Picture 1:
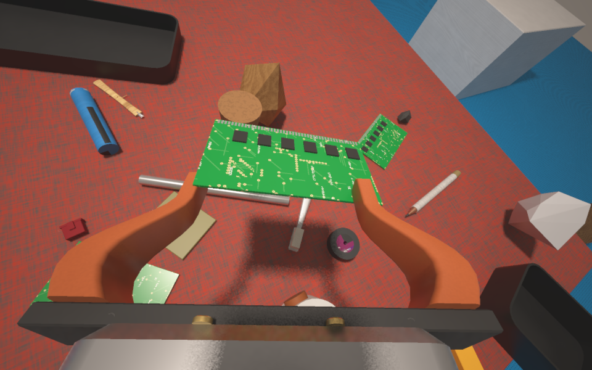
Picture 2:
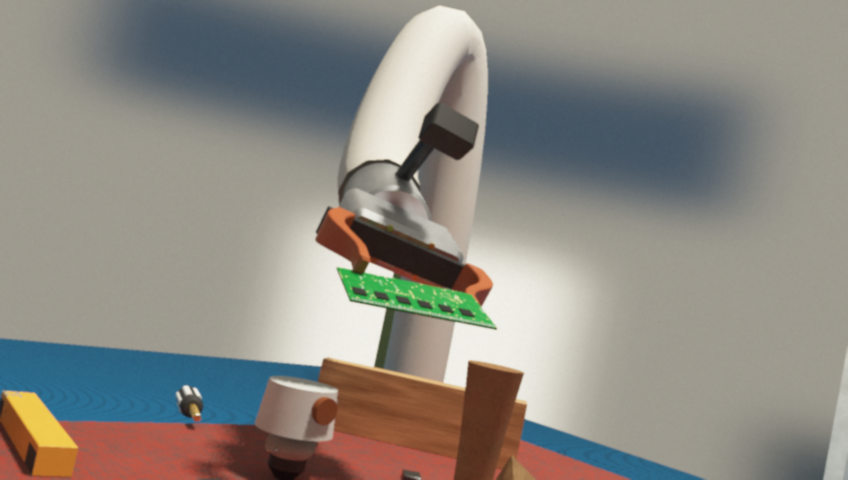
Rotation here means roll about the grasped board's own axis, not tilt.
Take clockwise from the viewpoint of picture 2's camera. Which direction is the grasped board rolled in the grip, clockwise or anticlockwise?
anticlockwise
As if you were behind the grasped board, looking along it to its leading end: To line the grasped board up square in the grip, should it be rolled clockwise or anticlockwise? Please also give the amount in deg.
anticlockwise, 10°
